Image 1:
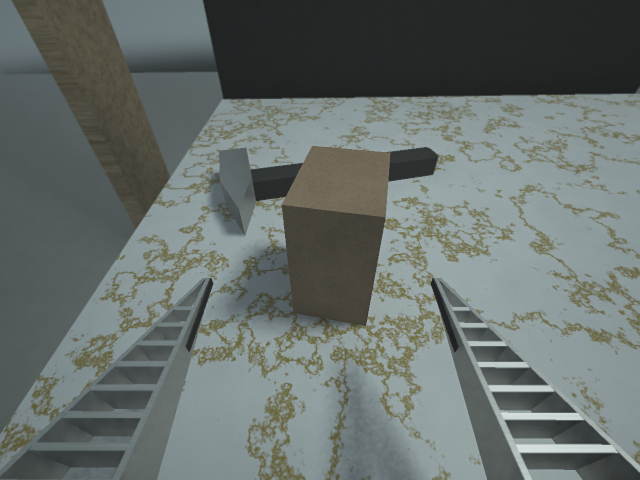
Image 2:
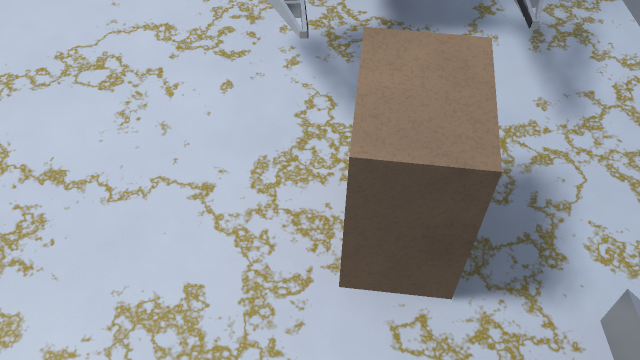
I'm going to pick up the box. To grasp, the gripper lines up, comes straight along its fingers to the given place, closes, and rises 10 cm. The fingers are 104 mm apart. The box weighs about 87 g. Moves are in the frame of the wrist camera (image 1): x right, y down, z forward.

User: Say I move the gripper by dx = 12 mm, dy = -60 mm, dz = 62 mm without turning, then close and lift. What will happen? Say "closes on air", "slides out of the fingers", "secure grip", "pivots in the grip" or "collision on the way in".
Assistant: secure grip

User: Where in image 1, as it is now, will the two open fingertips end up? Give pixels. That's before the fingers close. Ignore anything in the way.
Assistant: (262, 181) and (414, 180)

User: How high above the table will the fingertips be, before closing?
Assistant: 77 mm
